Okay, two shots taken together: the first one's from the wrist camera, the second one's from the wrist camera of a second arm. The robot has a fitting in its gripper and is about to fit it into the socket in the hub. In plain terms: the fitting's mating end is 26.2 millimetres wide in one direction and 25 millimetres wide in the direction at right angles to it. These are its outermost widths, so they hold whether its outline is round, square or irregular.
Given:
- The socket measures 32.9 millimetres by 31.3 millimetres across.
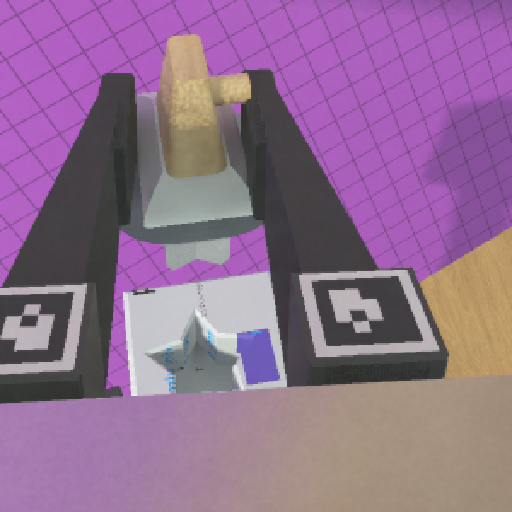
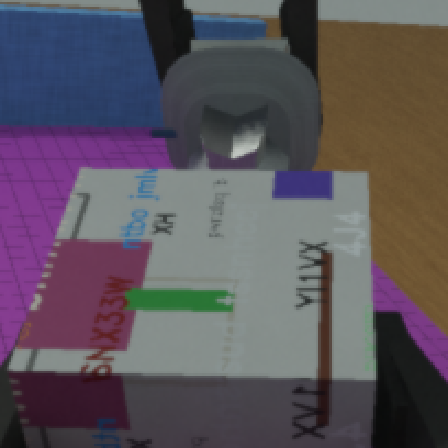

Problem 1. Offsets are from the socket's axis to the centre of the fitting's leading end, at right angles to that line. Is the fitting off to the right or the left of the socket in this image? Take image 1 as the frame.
The left

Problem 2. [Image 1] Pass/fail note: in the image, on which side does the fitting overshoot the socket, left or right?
Left

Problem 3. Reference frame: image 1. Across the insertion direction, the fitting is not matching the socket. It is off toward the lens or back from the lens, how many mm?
Back from the lens, 3.4 mm.

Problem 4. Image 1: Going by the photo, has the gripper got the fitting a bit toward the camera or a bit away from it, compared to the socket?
A bit away from the camera, 3.4 mm.
